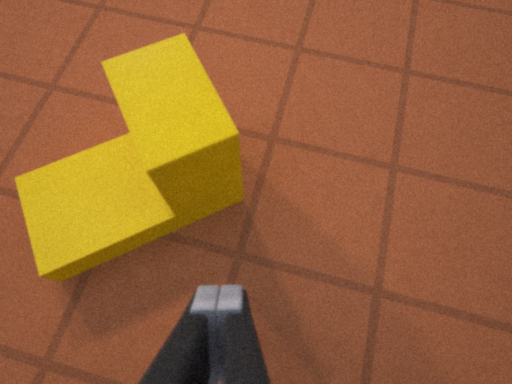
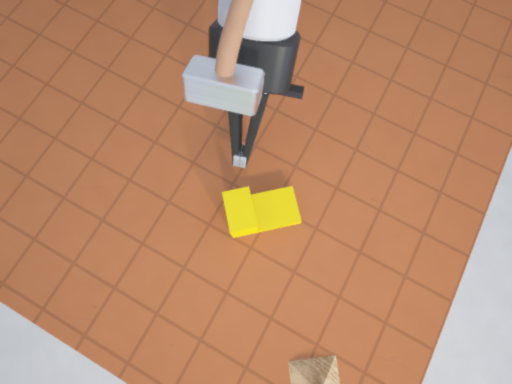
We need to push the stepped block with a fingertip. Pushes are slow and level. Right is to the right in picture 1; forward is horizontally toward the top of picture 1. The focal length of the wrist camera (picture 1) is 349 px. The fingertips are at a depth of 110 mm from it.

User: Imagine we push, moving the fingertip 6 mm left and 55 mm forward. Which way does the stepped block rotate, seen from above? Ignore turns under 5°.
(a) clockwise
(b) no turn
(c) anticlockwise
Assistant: c

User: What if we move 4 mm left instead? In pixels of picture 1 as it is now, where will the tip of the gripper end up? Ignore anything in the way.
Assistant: [209, 319]

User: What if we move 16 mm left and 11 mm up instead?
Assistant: [164, 317]
